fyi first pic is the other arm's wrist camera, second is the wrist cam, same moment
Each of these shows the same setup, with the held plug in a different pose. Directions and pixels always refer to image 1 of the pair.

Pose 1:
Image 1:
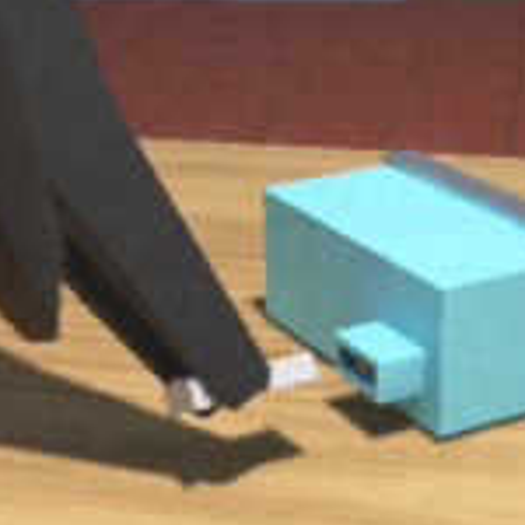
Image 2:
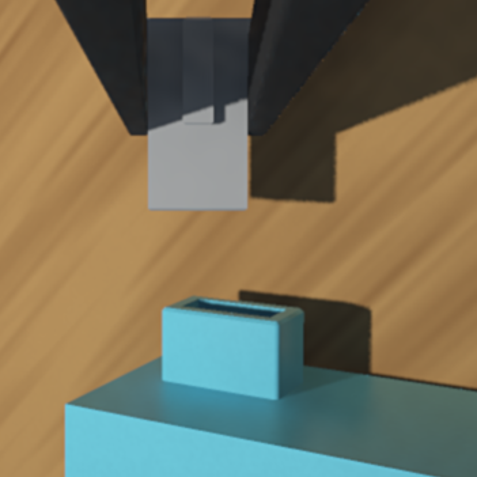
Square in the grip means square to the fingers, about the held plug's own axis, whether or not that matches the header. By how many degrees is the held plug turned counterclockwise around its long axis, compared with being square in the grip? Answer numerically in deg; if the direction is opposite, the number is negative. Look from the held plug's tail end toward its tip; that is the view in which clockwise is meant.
0
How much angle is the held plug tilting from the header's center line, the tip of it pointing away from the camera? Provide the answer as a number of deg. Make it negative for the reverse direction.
0
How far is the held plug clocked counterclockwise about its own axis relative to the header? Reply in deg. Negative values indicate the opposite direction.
29
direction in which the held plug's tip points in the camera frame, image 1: [0.88, -0.21, 0.43]
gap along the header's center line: 14 mm

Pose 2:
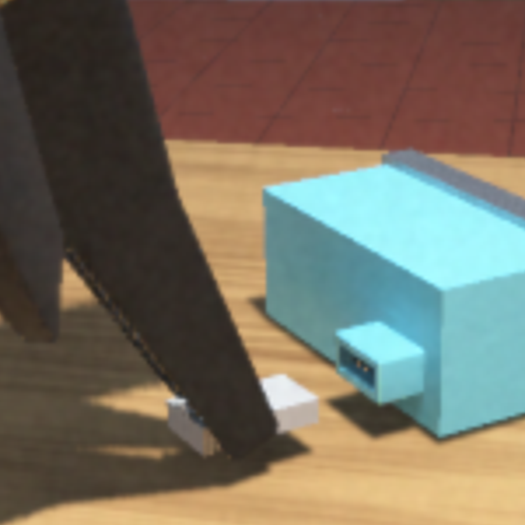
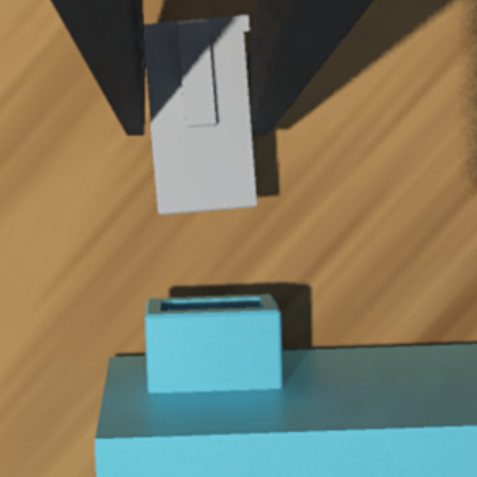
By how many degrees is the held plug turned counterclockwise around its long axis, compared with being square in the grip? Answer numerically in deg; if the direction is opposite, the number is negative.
0
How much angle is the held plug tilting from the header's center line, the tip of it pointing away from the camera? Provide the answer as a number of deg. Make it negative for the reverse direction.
3
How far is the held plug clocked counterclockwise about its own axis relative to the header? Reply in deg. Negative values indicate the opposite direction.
0
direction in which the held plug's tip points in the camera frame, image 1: [0.85, -0.20, 0.48]
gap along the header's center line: 12 mm

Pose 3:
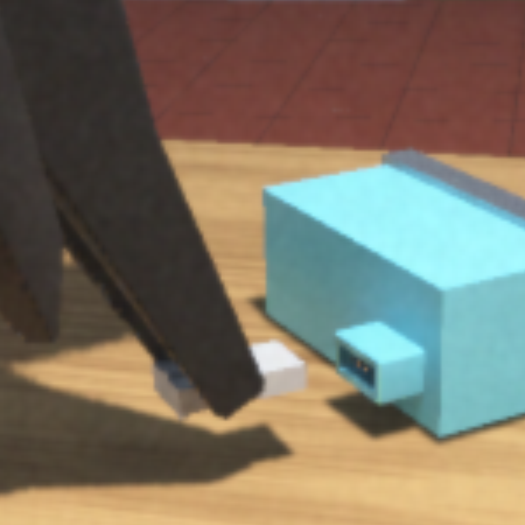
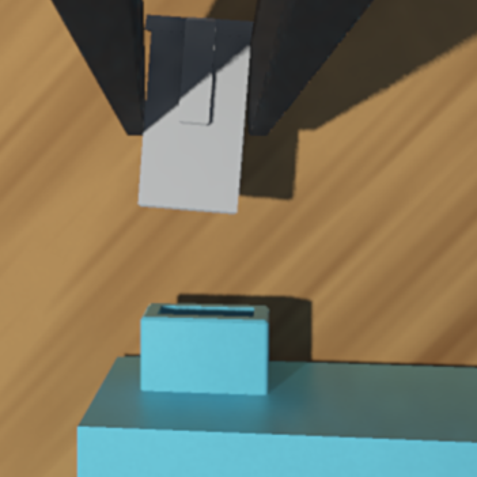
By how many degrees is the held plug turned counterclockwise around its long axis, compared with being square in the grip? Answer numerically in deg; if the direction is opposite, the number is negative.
-5
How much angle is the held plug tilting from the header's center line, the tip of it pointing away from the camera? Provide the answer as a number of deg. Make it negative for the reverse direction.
-4
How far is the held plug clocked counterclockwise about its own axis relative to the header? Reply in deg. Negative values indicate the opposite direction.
2
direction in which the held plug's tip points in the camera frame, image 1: [0.91, -0.19, 0.37]
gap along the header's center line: 15 mm

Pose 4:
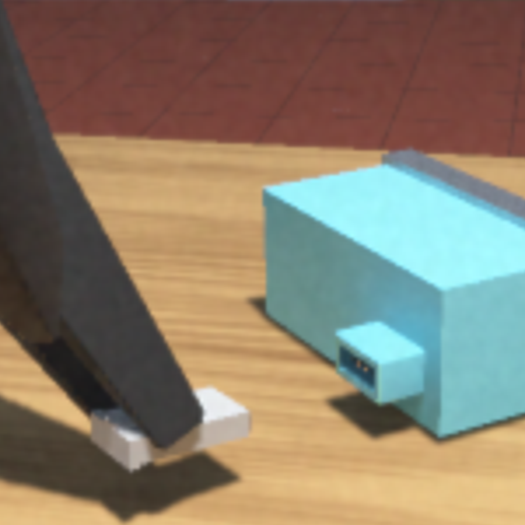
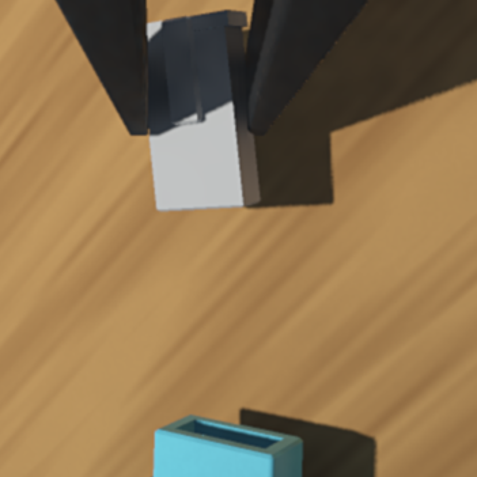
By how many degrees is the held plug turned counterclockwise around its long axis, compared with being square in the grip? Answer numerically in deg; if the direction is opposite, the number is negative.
-32
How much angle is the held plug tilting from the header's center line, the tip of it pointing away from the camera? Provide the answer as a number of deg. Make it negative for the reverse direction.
8
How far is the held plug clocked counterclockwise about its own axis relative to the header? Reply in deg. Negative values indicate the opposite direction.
1
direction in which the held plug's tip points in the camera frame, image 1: [0.82, -0.18, 0.55]
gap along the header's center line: 29 mm

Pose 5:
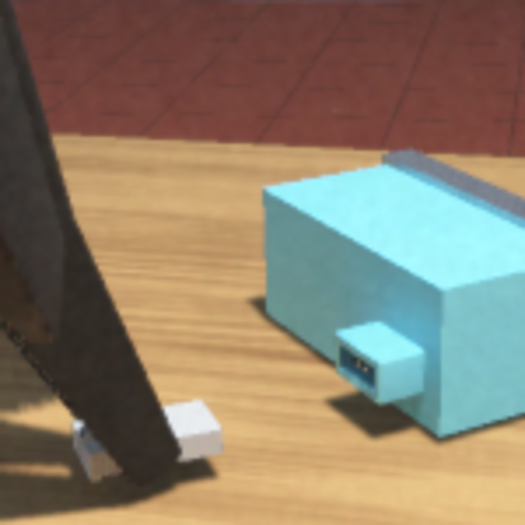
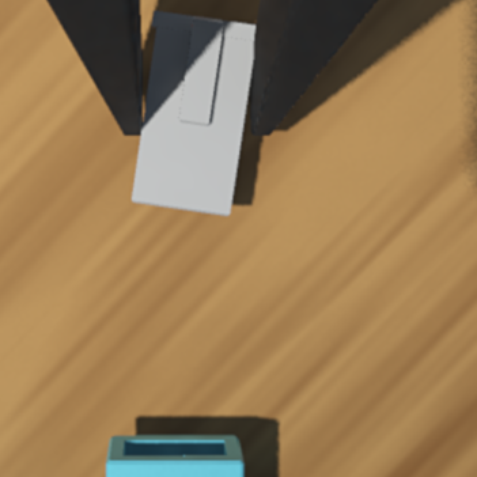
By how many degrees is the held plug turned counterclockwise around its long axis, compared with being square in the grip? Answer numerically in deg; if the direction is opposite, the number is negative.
0
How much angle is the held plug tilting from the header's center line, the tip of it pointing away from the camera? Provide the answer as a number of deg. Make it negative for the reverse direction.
-7
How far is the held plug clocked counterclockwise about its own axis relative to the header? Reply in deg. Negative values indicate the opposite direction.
0
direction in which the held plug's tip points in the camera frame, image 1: [0.94, -0.16, 0.31]
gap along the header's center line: 31 mm

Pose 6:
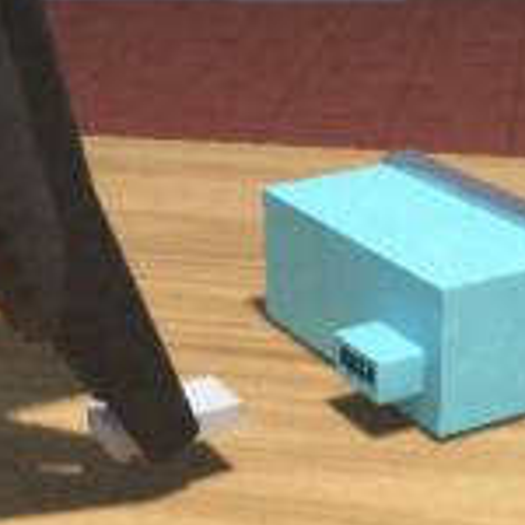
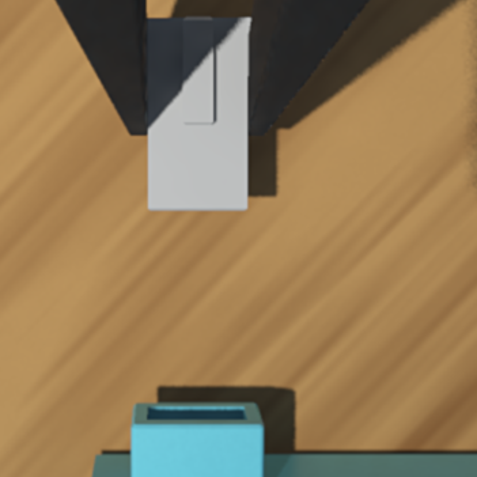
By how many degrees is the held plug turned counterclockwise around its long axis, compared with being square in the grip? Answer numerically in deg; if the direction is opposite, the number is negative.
0
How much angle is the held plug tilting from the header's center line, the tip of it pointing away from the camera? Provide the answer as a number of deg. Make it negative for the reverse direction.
0
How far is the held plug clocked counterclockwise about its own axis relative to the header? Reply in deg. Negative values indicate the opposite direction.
0
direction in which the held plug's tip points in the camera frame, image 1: [0.88, -0.21, 0.43]
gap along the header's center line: 28 mm
